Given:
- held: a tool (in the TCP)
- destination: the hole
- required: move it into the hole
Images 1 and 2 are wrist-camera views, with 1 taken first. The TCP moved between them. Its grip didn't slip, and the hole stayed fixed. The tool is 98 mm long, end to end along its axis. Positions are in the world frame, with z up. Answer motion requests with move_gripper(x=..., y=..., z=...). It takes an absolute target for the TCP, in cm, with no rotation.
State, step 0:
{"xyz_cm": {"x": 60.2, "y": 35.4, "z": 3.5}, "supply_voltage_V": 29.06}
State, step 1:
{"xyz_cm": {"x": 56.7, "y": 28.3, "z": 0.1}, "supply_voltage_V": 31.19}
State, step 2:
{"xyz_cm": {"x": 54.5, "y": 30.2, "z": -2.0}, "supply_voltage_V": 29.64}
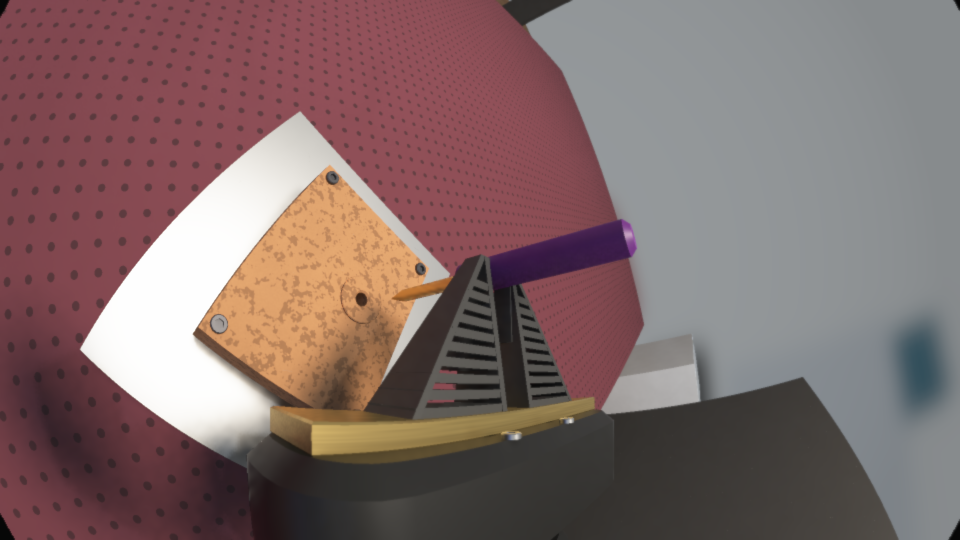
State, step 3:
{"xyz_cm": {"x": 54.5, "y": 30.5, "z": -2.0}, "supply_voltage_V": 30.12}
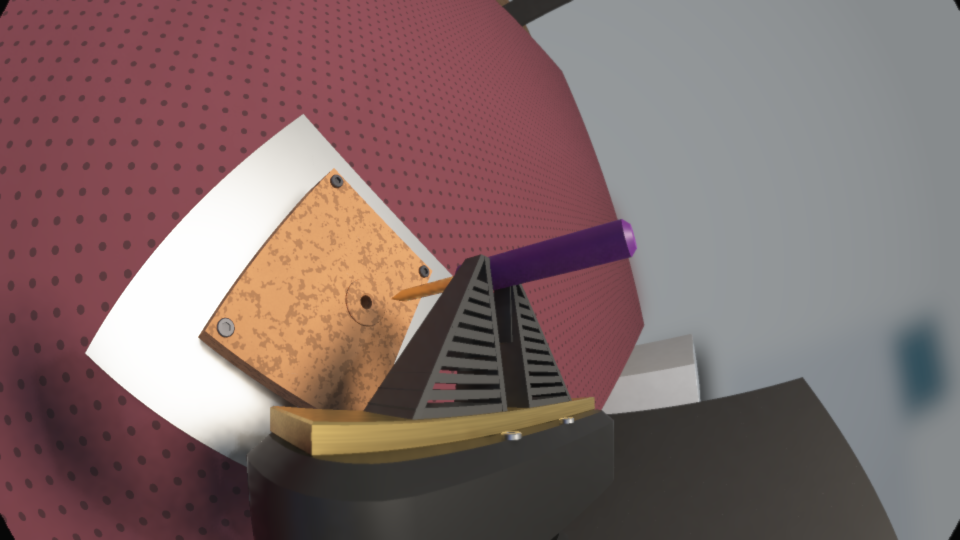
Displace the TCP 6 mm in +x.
move_gripper(x=55.1, y=30.5, z=-2.0)

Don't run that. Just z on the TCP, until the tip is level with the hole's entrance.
move_gripper(x=54.5, y=30.5, z=-3.4)

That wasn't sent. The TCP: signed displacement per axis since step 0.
{"x": -5.7, "y": -4.9, "z": -5.5}
